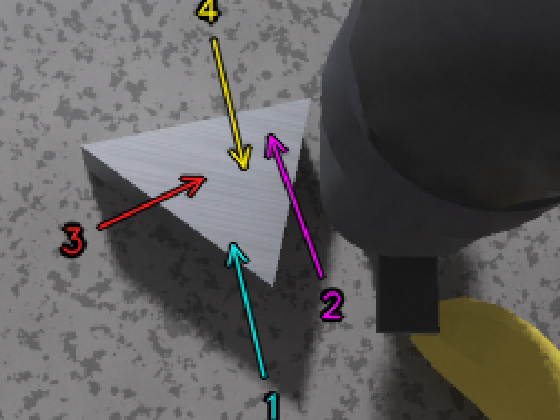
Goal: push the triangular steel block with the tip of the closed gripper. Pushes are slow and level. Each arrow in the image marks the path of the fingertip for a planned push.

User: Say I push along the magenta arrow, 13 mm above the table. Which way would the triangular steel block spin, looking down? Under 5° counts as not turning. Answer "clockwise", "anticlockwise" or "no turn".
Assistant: anticlockwise
